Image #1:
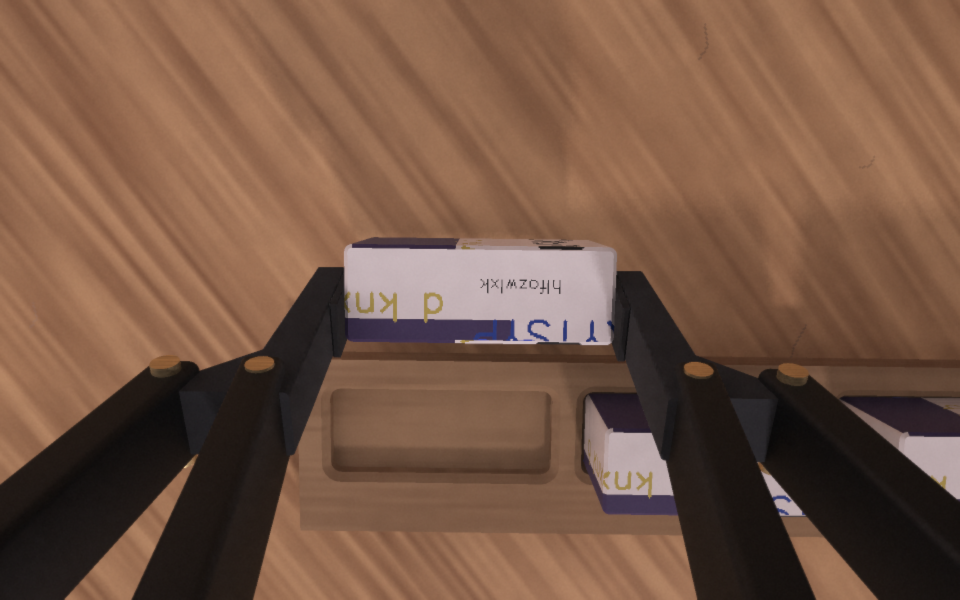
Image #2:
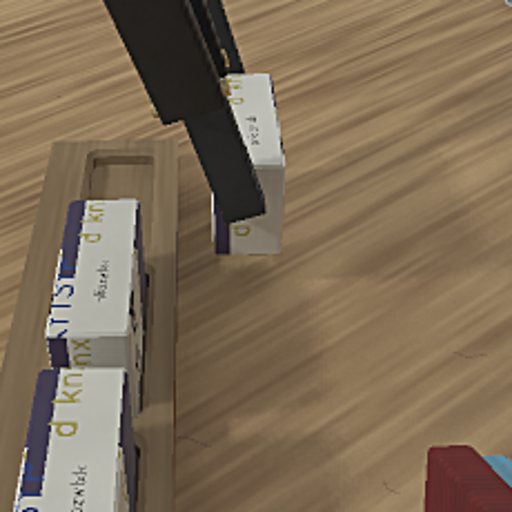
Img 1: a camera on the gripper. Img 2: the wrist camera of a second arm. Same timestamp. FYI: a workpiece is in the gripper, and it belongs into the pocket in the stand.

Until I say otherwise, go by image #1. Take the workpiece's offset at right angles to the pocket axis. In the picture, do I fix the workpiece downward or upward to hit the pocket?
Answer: Fix it downward in the picture.

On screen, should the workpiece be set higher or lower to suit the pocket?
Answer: lower

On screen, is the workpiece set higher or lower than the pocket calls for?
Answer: higher

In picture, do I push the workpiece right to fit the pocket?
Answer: No
